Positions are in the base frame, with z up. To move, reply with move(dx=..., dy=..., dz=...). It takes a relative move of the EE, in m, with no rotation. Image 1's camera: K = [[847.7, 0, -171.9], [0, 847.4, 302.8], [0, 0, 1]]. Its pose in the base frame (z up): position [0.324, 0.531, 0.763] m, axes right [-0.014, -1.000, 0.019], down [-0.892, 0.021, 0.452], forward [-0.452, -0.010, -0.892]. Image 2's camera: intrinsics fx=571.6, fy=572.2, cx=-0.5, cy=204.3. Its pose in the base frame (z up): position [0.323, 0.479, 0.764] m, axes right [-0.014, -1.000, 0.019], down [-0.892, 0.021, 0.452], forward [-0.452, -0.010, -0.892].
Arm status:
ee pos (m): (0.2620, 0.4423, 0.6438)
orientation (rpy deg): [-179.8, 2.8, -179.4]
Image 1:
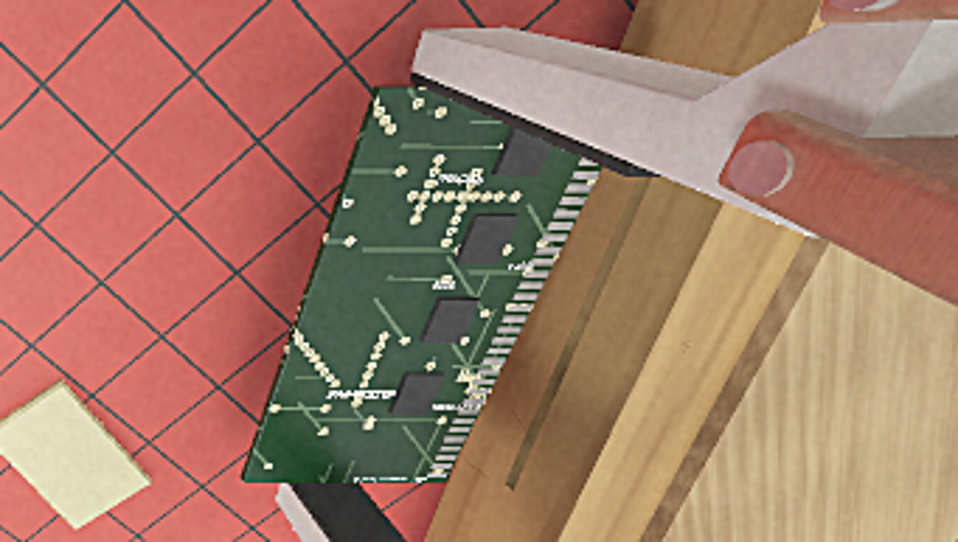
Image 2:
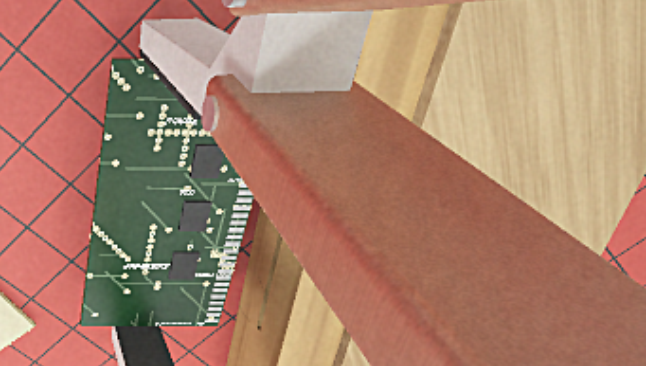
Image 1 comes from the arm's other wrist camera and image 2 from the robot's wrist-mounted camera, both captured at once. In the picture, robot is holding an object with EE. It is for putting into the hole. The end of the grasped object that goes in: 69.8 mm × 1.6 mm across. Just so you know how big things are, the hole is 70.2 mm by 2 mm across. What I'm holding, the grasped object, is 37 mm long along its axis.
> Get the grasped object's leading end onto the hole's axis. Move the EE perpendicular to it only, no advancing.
move(dx=0.0009, dy=0.0000, dz=0.0014)
